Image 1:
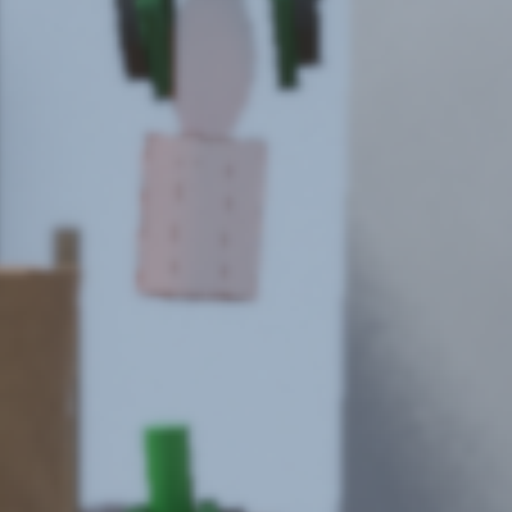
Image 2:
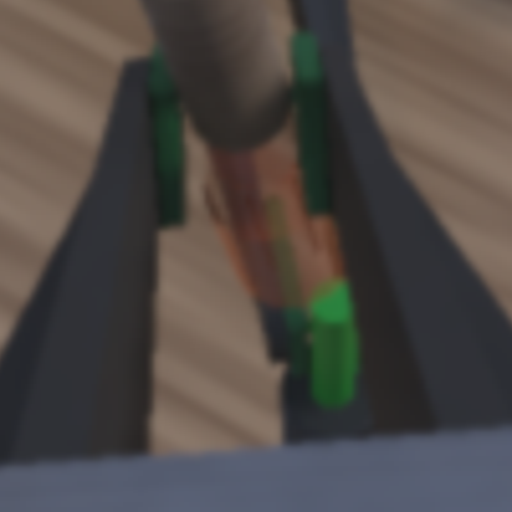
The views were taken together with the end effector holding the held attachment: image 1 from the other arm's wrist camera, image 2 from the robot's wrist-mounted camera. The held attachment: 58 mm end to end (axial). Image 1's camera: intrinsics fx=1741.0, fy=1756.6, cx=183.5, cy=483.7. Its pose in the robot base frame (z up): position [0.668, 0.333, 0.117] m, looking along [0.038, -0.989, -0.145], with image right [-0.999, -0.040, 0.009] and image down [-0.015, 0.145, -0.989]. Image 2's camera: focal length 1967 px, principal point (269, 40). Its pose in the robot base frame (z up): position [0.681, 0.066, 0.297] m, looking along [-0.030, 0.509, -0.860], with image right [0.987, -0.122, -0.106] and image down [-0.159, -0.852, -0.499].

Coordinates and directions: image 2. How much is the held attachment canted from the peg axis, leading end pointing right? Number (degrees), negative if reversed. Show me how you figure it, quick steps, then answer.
Leading end at (293, 252)
30 mm back along its center line: (242, 112)
If it were straight, that would be at (289, 109)
The difference has a component of 46.5 px left
At about 11.02 px/mm, that's 46.5 / 11.02 = 4.2 mm
Its tail end leans asin(4.2 / 30) = 8° that way, so its leading end points right
Final answer: 8

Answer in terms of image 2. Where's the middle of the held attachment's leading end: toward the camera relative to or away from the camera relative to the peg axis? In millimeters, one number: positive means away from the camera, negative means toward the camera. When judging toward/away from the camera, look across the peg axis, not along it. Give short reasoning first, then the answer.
Image 2: leading end at (293, 252), peg at (333, 300)
Image 1: leading end at (196, 297), peg at (165, 425)
Let g be the gap along the axis, d the offset away from image 2's camera, and s the offset to the right in image 2
s ≈ -4.3 mm
In image 2 it looks 4.9 mm out along the axis: 0.41 g + 0.91 d + 0.02 s = 4.9
In image 1 it looks 13.0 mm out along the axis: 0.99 g - 0.12 d + 0.02 s = 13.0
Solving: g = 13.2 mm, d = -0.5 mm
Final answer: -0.5
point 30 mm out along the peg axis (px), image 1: (142, 134)
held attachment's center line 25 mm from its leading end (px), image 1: (212, 48)
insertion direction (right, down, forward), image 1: [0.08, 0.98, 0.16]
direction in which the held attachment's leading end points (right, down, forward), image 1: [-0.06, 0.98, 0.18]
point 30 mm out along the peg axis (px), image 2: (335, 173)
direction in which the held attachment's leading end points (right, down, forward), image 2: [0.16, 0.51, 0.84]
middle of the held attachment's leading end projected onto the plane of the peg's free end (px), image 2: (294, 304)
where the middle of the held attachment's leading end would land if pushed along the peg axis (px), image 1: (206, 422)

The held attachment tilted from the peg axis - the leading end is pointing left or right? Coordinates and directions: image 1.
left
